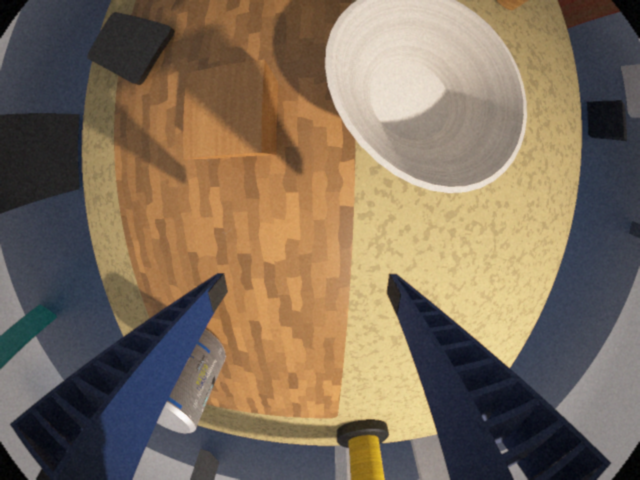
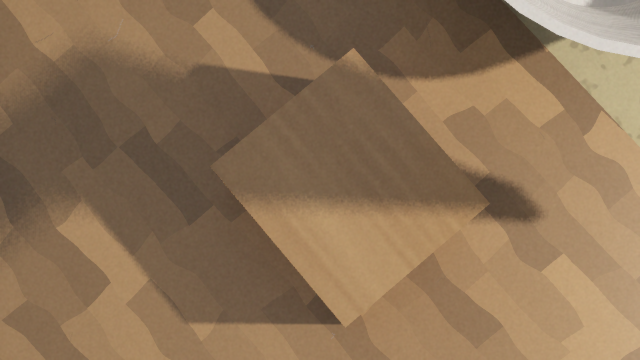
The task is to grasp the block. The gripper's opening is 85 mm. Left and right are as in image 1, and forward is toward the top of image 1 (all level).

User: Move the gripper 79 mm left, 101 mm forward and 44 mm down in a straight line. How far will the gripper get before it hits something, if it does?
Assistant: About 121 mm
